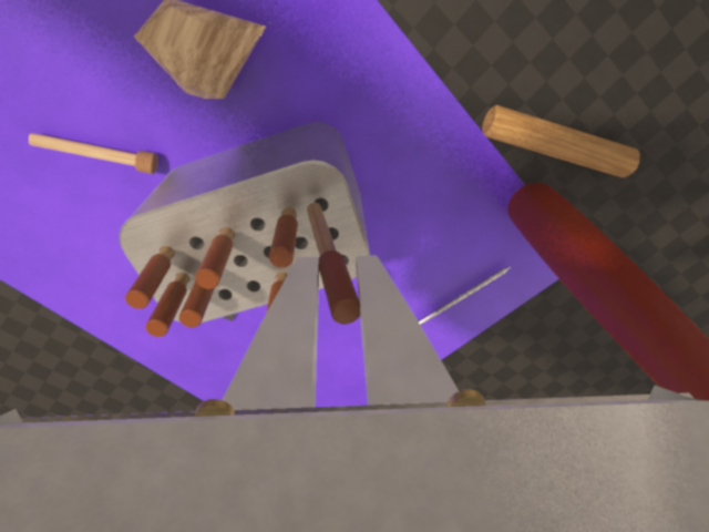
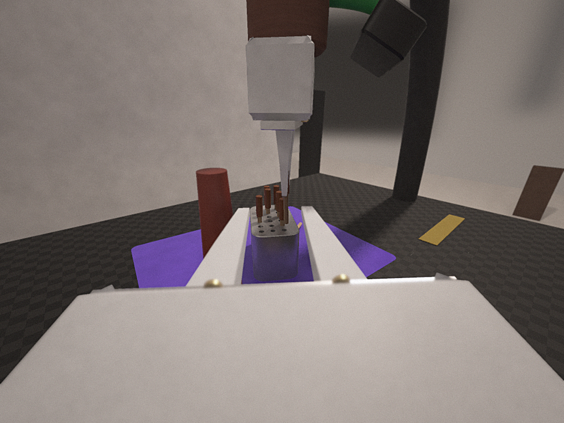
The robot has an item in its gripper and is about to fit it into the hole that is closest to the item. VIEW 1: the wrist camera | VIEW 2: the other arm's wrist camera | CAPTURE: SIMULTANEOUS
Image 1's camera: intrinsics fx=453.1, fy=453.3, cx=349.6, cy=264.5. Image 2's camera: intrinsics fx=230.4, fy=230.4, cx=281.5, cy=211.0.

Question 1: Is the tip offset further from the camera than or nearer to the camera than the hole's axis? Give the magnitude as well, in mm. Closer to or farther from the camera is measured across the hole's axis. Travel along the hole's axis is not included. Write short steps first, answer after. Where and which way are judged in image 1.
Image 1: tip at (314, 209), hole at (320, 205)
Image 2: tip at (286, 222), hole at (284, 230)
Let g be the gap along the axis, d the offset away from image 1's camera, and s the offset to the right in image 1
s ≈ -2.3 mm
In image 1 it looks 1.6 mm out along the axis: 0.4 g + 0.92 d + 0.02 s = 1.6
In image 2 it looks 7.9 mm out along the axis: 0.89 g + 0.1 d - 0.45 s = 7.9
Solving: g = 7.9 mm, d = -1.6 mm
Final answer: Nearer, 1.6 mm
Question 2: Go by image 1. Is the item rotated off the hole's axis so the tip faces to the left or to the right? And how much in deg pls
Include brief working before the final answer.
Tip at (314, 209)
50 mm back along its center line: (339, 289)
If it were straight, that would be at (308, 289)
The difference has a component of 31.0 px to the right
At about 3.92 px/mm, that's 31.0 / 3.92 = 7.9 mm
Its back end leans asin(7.9 / 50) = 9° that way, so its tip points to the left
Final answer: Left, 9°
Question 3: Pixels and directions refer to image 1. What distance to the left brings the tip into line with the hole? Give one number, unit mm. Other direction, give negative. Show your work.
Tip at (314, 209), hole at (320, 205)
Gap along the axis ≈ 7.9 mm
Pushed straight in, it lands at (314, 200)
Its miss has a component of 6.4 px to the left
Scale that way ≈ 2.75 px/mm
Offset = 6.4 / 2.75 = 2.3 mm
Final answer: -2.3
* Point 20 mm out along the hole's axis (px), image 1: (319, 229)
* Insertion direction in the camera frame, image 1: [-0.04, -0.51, 0.86]
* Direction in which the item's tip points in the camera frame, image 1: [-0.20, -0.51, 0.84]
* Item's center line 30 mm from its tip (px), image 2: (285, 198)
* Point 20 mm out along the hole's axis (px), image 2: (284, 213)
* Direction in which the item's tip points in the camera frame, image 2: [0.03, 0.85, 0.52]
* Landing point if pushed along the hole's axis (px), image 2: (286, 229)
